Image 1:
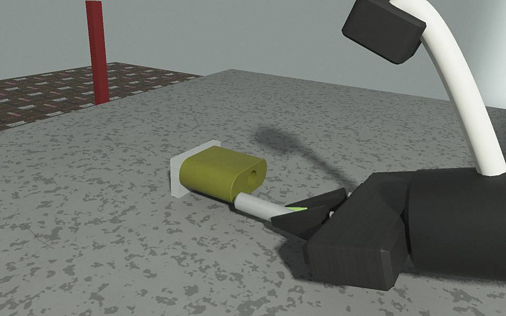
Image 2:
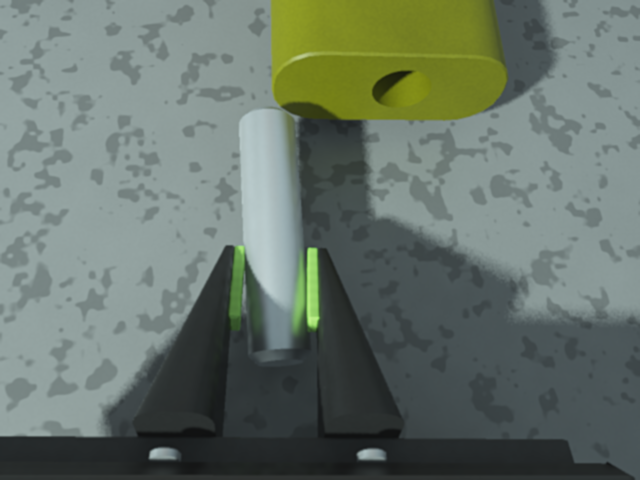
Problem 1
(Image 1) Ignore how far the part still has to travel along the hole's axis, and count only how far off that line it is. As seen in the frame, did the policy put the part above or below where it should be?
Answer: Below
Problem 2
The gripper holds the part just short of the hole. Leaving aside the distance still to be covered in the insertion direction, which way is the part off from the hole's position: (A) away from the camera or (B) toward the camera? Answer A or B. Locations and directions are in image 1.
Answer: B
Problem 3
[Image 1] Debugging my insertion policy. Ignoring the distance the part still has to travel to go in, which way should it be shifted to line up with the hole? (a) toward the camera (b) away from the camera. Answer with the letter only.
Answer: b
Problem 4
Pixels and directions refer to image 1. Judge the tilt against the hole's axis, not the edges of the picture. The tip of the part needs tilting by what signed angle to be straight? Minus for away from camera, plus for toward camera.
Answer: -3°
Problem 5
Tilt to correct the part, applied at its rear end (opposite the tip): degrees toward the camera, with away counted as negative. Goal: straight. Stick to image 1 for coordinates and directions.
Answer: 3°
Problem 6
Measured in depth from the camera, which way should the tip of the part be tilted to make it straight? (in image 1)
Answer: Away from the camera
